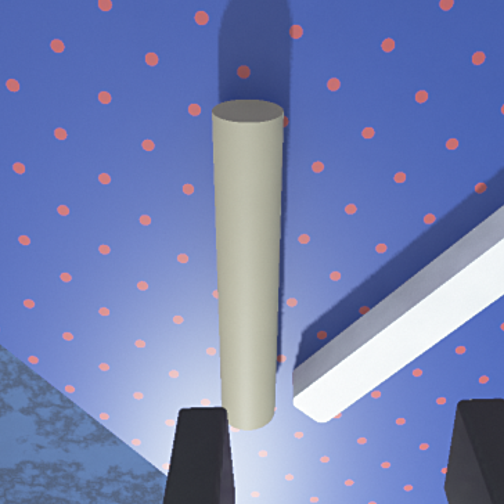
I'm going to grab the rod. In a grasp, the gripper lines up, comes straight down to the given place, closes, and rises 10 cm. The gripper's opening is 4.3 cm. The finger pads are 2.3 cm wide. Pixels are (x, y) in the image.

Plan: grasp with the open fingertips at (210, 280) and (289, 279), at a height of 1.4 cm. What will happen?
It's held firmly, and lifts cleanly.
